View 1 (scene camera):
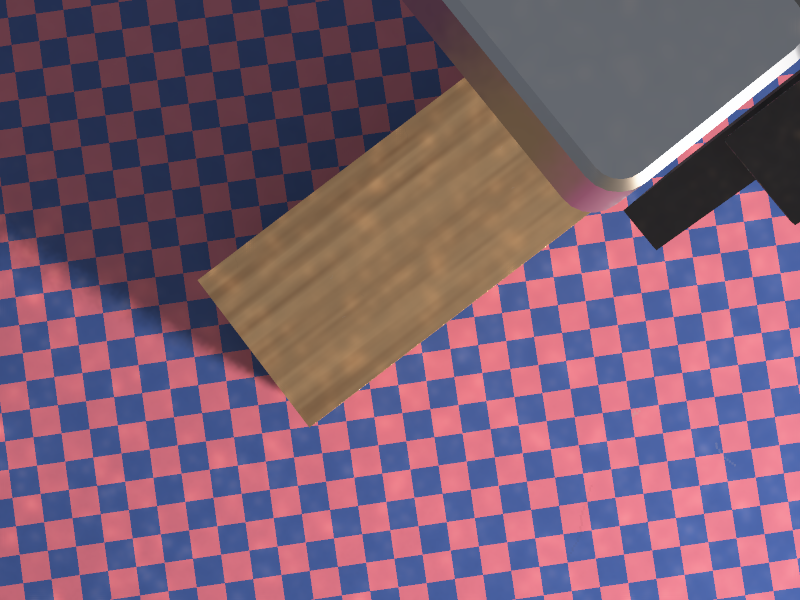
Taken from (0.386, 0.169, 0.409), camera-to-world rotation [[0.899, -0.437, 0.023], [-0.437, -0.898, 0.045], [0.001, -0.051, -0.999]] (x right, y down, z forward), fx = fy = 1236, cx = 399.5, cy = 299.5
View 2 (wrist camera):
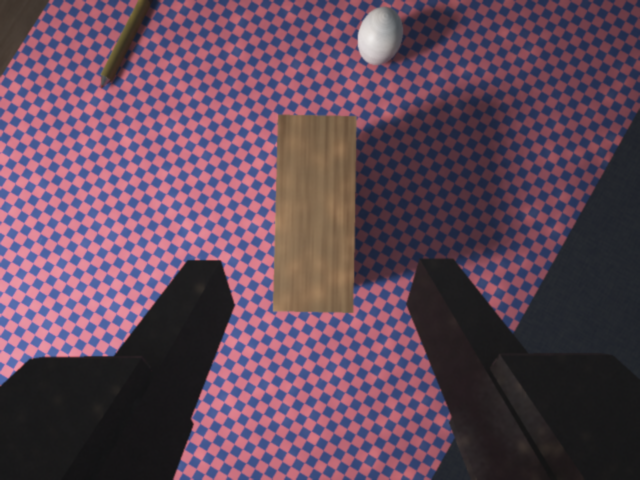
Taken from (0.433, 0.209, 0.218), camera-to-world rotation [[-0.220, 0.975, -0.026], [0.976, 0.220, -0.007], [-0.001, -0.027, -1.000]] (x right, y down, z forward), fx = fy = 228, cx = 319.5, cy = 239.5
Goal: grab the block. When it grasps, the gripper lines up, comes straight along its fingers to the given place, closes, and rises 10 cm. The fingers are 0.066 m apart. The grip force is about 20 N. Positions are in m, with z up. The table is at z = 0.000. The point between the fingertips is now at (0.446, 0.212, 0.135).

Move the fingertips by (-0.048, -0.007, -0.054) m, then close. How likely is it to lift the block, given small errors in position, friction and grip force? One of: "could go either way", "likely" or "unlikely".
could go either way
